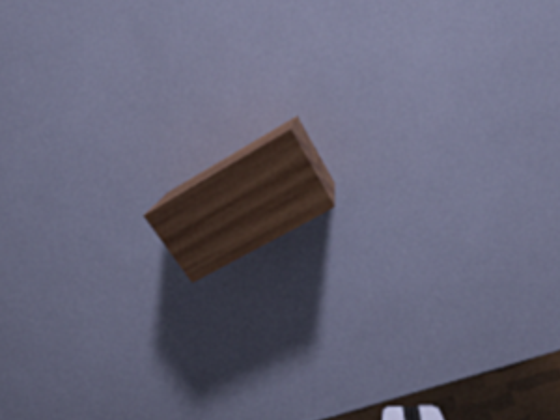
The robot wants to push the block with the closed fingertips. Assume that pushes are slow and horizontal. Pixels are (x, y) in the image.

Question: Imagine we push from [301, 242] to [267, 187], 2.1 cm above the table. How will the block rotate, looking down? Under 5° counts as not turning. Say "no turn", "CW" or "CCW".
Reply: CCW
